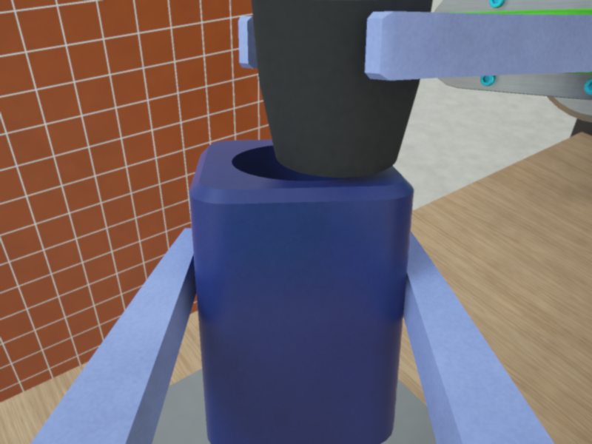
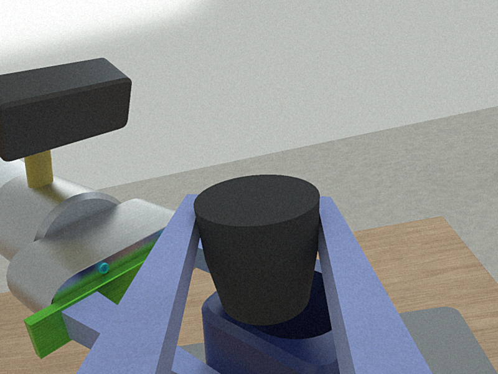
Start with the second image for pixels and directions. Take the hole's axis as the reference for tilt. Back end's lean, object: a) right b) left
b

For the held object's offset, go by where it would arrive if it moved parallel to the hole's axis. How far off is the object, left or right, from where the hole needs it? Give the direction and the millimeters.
8.5 mm left

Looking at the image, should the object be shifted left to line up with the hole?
No

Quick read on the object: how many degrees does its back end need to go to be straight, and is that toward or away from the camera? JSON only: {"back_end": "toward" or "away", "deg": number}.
{"back_end": "toward", "deg": 4}

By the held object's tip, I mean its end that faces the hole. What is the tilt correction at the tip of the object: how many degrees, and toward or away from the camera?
4° away from the camera

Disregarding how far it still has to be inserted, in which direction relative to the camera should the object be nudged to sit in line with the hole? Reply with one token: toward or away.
away

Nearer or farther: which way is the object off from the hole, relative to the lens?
Nearer

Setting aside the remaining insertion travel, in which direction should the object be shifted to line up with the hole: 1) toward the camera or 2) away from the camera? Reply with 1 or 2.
2
